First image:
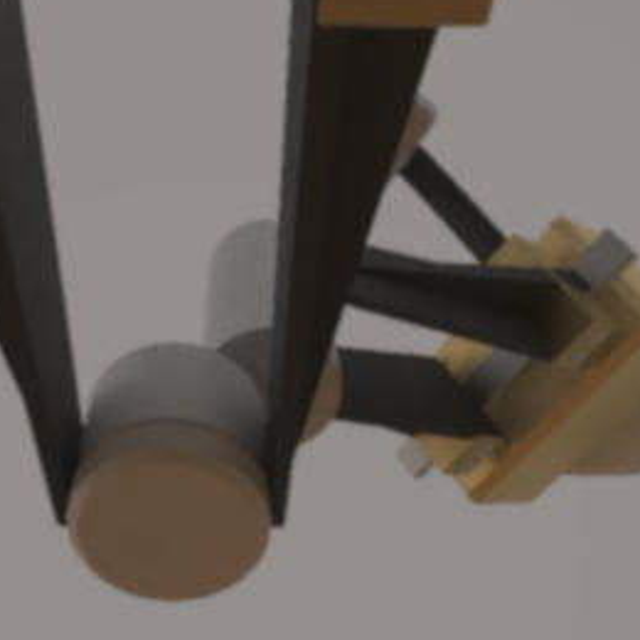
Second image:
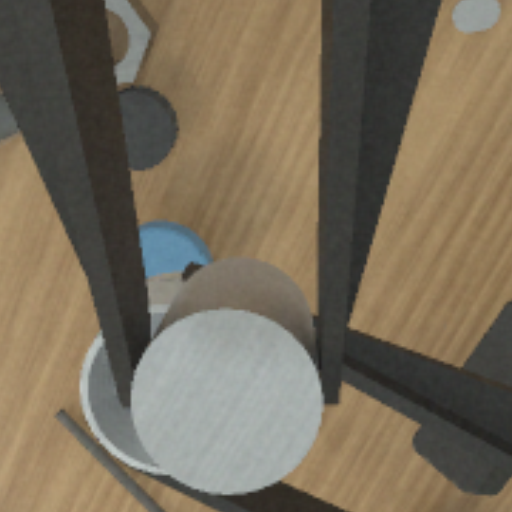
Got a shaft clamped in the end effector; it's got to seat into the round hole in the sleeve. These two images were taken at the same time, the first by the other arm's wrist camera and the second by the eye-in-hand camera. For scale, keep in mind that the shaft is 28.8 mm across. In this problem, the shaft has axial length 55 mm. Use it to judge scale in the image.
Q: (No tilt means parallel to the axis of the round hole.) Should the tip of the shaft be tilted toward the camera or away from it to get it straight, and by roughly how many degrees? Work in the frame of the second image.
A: Toward the camera, 2°

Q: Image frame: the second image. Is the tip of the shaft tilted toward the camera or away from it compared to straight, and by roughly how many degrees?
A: Away from the camera, 2°

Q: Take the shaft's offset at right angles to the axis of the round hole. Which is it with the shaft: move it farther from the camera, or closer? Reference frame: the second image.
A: Move it farther from the camera, 15.8 mm.

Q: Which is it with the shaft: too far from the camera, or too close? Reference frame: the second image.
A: Too close to the camera, 15.8 mm.

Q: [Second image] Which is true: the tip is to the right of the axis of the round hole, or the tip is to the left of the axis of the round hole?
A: right

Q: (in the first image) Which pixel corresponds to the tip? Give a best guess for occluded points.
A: (269, 392)

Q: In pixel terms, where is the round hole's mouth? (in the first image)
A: (176, 419)

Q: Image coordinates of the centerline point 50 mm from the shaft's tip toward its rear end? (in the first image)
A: (267, 285)

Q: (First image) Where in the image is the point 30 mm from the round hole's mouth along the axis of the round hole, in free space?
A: (181, 344)

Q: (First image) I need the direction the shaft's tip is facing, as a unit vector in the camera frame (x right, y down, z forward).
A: [-0.03, 0.64, -0.77]

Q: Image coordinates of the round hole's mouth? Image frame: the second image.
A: (169, 392)

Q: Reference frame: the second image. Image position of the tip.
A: (240, 330)

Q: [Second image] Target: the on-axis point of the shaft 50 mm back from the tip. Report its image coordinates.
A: (228, 395)

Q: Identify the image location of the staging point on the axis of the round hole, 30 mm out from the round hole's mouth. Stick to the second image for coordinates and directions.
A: (155, 441)

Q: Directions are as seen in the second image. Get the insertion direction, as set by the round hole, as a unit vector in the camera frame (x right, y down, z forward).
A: [-0.02, -0.35, 0.94]

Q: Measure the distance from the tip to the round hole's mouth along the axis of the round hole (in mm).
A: 1.6 mm

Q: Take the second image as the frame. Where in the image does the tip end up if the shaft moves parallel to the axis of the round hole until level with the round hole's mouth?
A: (240, 328)

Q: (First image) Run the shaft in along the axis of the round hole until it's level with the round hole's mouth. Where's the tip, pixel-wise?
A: (270, 397)
